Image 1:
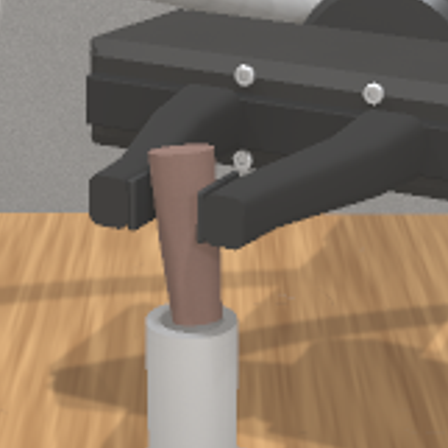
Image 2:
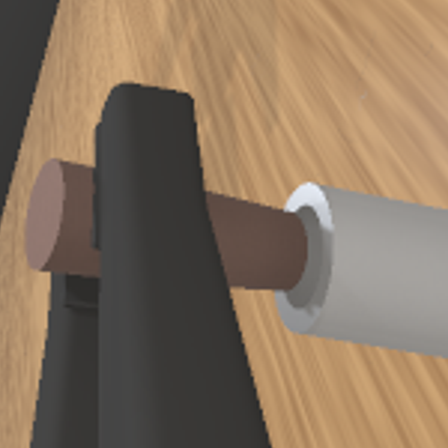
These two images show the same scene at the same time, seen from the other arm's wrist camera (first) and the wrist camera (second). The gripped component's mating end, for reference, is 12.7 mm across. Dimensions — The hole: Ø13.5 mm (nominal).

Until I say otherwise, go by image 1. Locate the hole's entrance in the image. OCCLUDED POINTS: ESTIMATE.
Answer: (191, 319)
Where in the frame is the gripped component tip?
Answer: (197, 318)
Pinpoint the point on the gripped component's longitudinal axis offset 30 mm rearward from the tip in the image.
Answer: (183, 177)
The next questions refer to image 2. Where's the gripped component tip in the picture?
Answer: (285, 250)
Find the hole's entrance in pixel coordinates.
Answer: (301, 255)
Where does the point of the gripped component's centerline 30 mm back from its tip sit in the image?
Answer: (85, 219)
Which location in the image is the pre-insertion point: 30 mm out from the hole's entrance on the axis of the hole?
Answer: (86, 216)
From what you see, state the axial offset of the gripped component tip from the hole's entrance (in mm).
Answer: 1 mm
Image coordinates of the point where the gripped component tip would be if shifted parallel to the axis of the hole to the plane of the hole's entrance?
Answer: (293, 252)
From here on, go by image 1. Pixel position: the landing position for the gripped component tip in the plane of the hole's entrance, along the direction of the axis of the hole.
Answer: (197, 324)
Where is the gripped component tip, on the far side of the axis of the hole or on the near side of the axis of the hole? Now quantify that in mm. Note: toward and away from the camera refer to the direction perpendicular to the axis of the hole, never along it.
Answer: near side, 2 mm
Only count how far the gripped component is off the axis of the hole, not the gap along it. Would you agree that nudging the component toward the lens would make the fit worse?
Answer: Yes
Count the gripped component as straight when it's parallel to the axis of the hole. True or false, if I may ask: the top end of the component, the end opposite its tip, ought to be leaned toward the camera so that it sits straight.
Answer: True
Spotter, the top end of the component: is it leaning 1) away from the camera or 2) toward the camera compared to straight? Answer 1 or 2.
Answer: 1
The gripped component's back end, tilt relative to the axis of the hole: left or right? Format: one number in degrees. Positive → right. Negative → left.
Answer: -5
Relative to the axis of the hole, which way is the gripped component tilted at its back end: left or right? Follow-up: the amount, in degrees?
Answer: left, 5°
